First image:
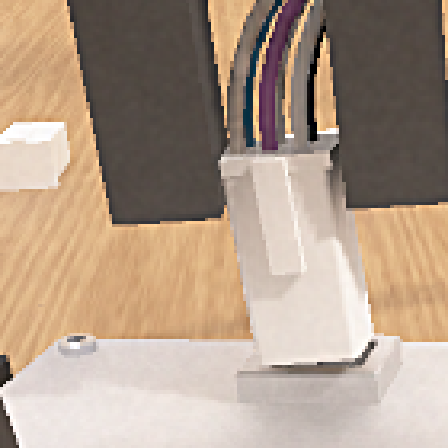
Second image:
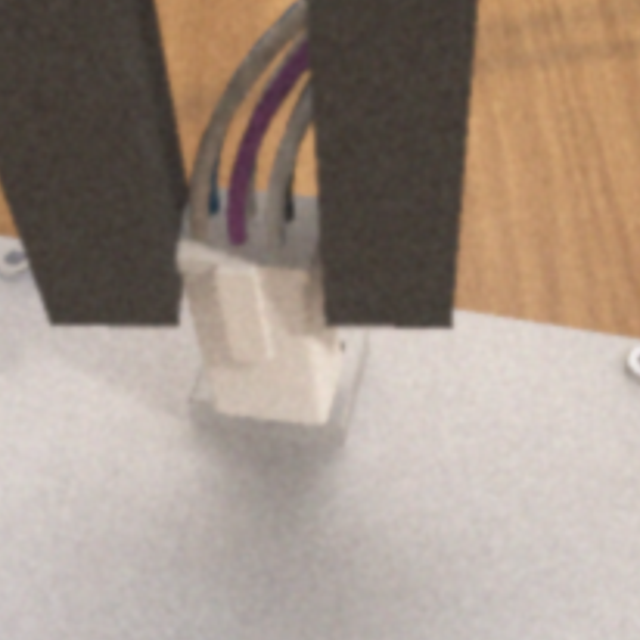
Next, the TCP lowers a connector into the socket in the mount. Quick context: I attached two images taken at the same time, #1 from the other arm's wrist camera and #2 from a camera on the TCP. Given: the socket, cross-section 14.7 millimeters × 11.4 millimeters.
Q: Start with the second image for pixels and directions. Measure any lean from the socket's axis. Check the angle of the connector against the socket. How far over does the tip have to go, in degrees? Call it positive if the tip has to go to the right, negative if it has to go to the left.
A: -4°
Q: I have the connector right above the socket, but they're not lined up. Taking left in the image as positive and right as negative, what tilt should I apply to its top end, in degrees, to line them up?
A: -4°
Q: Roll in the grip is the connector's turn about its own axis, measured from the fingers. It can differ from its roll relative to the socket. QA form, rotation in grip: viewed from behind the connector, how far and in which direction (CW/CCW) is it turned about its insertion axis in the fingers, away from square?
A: 11° CW
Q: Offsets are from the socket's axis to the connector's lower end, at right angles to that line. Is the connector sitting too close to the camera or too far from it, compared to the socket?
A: Too close
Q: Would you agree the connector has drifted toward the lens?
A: Yes
